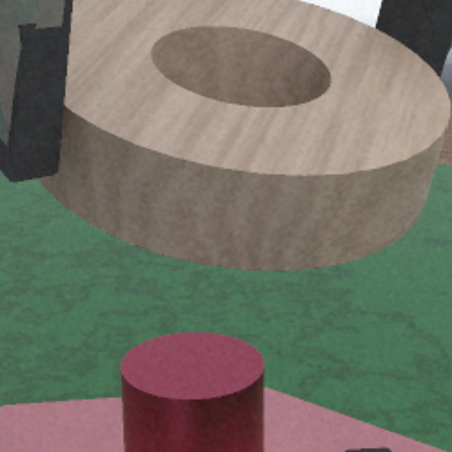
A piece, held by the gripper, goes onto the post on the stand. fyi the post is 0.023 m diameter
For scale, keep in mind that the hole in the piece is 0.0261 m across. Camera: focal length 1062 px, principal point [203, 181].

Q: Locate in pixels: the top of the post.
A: [192, 363]

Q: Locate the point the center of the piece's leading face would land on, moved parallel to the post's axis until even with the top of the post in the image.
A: [228, 363]

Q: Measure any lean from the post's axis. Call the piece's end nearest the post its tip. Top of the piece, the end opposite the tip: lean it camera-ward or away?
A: Away

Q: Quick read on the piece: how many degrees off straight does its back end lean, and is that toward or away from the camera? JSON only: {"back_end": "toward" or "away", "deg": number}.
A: {"back_end": "toward", "deg": 14}

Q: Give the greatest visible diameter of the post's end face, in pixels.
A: 143 px

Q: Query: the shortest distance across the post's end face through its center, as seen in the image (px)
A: 67 px

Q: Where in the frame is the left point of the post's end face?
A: [120, 364]

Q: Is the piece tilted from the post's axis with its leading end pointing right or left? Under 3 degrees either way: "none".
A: Left

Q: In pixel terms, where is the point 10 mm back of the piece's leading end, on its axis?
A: [236, 91]

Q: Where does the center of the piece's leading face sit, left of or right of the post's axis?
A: Right

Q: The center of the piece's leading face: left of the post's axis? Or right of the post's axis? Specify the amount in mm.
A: Right, 5.7 mm

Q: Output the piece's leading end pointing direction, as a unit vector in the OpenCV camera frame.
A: [-0.14, 0.85, 0.51]

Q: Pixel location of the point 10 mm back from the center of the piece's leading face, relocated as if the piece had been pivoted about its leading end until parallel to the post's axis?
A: [225, 85]
